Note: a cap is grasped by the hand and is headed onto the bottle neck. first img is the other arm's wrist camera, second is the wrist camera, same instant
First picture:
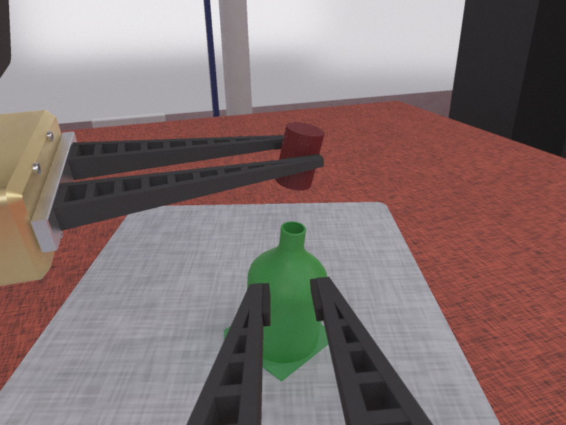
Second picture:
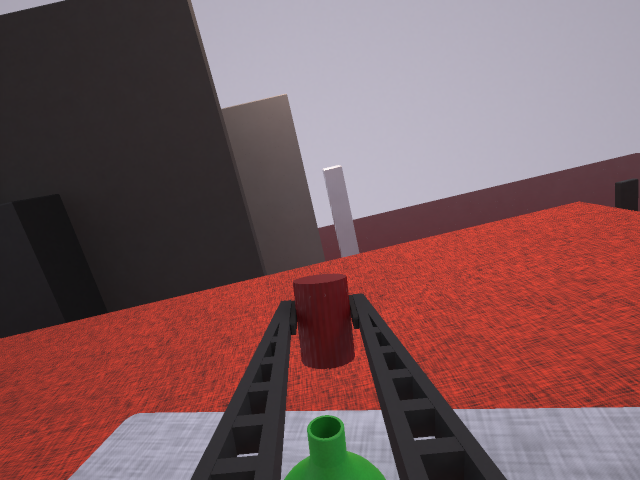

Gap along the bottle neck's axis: 3.2 cm
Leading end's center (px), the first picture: (293, 182)
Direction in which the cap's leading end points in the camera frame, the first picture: [-0.20, 0.86, 0.47]
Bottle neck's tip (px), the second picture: (325, 427)
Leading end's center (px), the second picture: (328, 357)
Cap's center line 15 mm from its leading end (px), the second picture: (323, 317)
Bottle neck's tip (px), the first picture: (293, 227)
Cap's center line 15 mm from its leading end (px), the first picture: (299, 155)
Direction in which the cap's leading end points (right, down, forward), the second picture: [0.11, 0.99, 0.06]
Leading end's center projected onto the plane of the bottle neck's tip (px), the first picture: (287, 232)
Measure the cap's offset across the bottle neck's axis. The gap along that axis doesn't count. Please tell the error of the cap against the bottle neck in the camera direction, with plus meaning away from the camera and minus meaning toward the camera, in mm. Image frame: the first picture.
-5 mm
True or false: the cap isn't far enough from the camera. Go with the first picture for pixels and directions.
True
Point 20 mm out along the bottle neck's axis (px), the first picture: (297, 197)
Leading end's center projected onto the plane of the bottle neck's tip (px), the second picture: (336, 434)
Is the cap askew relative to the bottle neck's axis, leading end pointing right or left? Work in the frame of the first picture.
Left
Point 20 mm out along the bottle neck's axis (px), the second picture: (320, 380)
